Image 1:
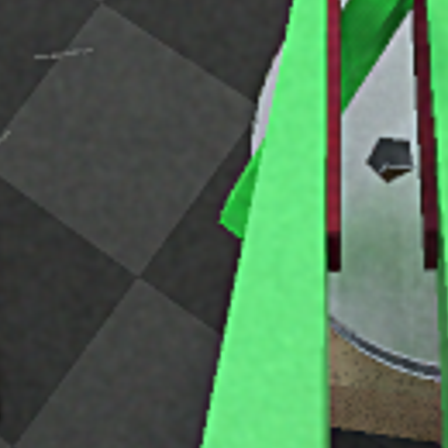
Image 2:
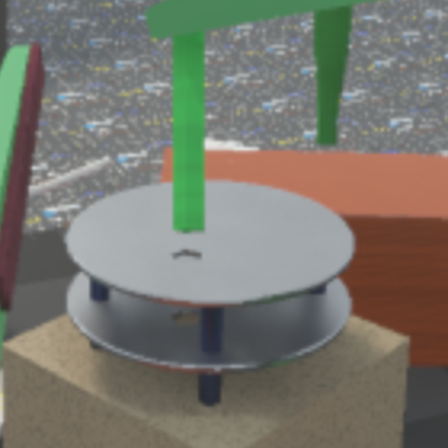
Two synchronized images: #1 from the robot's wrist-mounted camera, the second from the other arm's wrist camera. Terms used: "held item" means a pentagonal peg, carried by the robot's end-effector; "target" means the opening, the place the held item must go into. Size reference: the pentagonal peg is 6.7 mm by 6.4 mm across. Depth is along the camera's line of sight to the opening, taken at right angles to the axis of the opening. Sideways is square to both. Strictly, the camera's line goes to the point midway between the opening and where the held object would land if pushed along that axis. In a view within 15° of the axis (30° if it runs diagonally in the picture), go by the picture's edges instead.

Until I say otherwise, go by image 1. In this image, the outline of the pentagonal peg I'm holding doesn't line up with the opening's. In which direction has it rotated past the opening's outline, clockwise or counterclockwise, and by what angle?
Counterclockwise, 10°.
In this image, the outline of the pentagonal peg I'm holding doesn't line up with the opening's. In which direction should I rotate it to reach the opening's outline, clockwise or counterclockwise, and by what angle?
Clockwise, 10°.
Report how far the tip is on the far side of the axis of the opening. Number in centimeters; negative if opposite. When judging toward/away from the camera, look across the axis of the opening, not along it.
-0.5
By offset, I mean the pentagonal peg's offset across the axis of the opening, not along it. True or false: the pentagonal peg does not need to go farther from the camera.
False
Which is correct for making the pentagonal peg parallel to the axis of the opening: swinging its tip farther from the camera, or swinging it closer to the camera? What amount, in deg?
Farther, 9°
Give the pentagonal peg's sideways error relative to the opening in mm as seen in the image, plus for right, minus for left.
-22 mm
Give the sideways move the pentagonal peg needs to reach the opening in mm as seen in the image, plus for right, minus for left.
+22 mm
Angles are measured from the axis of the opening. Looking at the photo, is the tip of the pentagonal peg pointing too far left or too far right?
It's pointing too far left.
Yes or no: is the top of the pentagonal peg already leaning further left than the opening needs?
no
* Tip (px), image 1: (242, 218)
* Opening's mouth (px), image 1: (390, 157)
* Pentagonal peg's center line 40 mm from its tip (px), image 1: (355, 39)
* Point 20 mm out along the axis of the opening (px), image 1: (382, 115)
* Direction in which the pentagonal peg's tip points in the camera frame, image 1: [-0.37, 0.63, 0.68]
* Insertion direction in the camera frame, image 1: [0.08, 0.39, 0.92]
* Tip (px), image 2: (190, 230)
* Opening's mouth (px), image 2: (187, 255)
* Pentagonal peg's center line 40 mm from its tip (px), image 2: (189, 41)
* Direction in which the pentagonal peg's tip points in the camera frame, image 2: [0.01, 0.96, -0.28]
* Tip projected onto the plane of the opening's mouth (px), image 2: (189, 303)
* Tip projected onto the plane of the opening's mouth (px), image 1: (259, 245)
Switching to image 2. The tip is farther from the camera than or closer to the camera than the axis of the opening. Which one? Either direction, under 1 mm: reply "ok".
Closer
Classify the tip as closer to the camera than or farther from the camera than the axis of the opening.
Closer
